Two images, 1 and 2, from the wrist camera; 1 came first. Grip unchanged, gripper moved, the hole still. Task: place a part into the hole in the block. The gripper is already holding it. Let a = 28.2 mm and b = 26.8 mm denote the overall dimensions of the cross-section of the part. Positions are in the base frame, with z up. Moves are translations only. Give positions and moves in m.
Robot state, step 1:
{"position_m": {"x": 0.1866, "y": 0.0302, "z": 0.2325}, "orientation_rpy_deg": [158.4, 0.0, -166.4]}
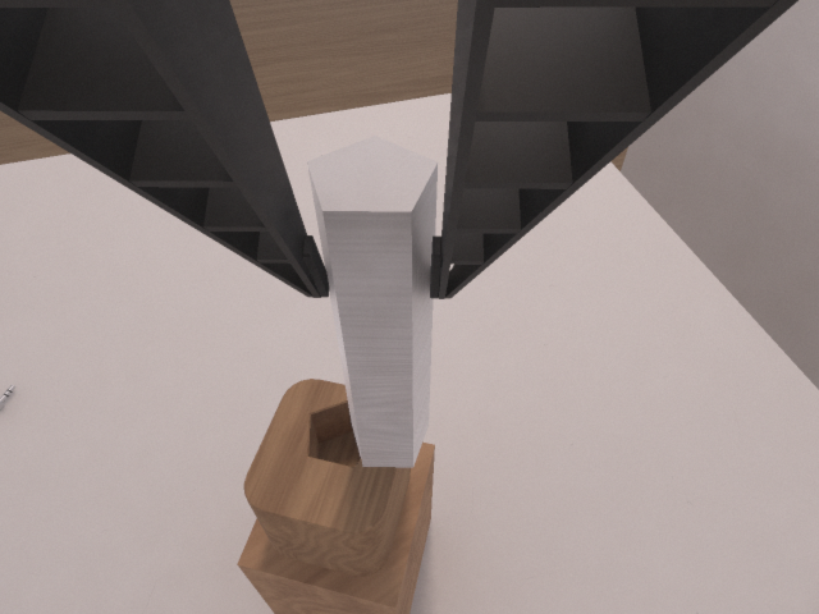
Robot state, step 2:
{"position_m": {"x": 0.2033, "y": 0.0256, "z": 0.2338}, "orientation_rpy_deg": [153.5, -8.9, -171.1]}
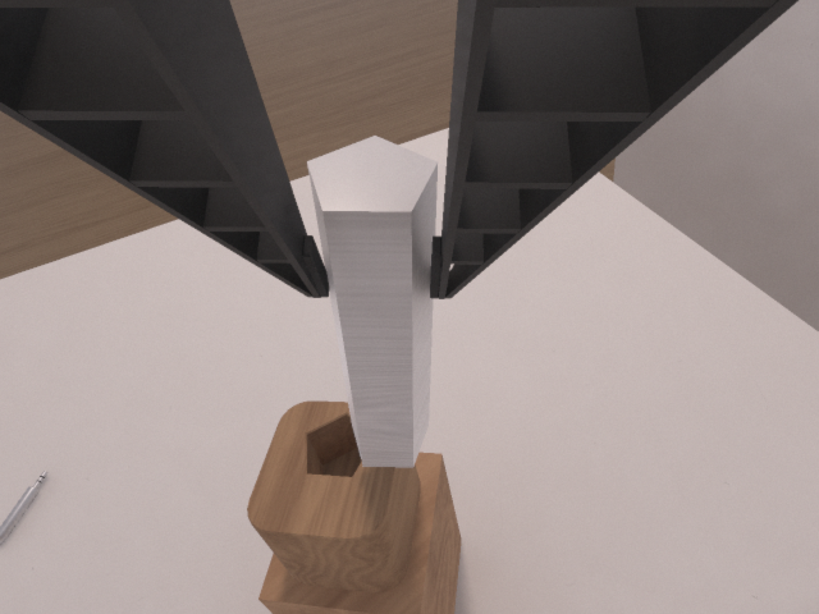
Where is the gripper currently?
{"x": 0.2033, "y": 0.0256, "z": 0.2338}
